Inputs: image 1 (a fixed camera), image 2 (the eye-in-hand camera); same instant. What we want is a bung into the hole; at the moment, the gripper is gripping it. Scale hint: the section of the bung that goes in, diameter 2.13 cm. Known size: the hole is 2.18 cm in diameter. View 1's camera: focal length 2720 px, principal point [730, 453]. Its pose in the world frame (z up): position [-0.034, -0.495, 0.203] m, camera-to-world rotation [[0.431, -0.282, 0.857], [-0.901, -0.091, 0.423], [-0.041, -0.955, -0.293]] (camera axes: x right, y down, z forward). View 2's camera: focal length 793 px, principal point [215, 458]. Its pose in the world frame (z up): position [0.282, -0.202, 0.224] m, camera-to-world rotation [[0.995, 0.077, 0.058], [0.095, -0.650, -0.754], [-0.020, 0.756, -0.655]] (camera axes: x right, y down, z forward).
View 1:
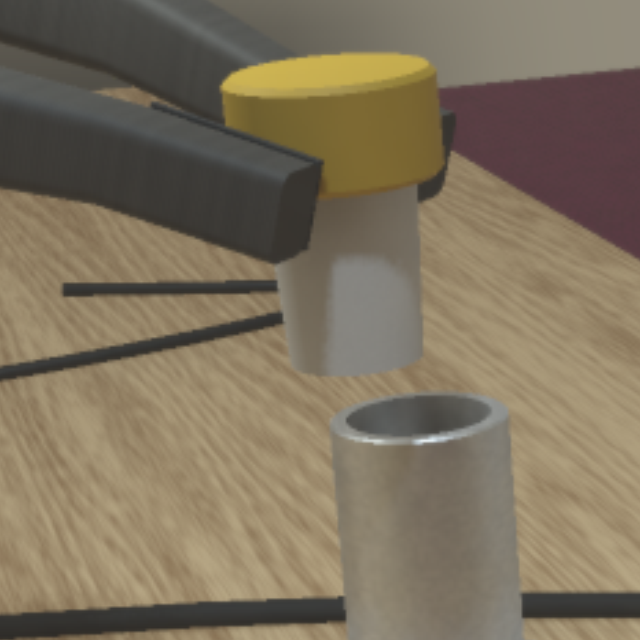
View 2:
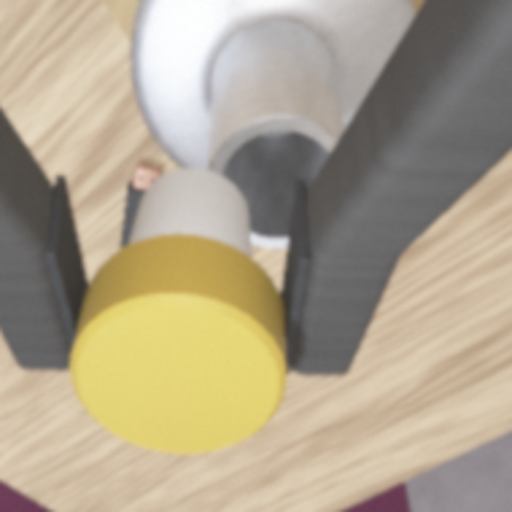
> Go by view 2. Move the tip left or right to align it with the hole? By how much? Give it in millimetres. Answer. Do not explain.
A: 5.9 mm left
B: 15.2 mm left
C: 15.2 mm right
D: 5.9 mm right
C
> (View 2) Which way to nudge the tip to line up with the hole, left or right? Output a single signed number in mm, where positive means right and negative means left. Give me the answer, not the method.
15.2
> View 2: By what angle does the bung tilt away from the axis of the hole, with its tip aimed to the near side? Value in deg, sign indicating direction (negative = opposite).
-1
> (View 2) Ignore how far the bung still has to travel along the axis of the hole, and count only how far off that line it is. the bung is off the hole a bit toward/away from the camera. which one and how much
toward, 1.5 mm
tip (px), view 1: [357, 358]
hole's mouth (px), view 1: [419, 415]
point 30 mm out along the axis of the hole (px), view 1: [403, 219]
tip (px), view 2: [193, 219]
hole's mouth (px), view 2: [279, 187]
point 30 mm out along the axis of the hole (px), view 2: [285, 287]
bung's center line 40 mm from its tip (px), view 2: [178, 377]
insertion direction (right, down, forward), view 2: [0.02, -0.76, 0.65]
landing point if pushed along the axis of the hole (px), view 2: [196, 180]
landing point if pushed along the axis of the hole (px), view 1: [364, 443]
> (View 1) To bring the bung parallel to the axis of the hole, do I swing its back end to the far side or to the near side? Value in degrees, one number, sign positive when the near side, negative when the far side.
0
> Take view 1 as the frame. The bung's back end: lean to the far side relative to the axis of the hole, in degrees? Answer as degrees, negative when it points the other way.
0
